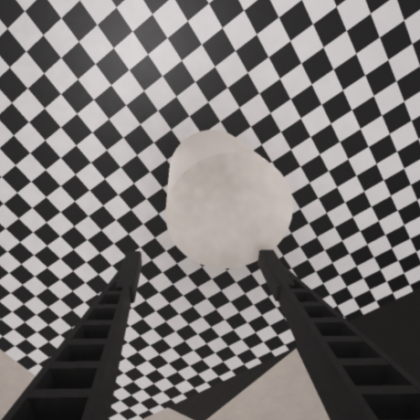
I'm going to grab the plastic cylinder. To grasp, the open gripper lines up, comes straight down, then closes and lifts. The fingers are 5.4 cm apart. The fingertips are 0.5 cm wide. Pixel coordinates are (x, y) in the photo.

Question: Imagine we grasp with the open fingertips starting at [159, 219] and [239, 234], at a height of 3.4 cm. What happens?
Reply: It slips out as the fingers close.
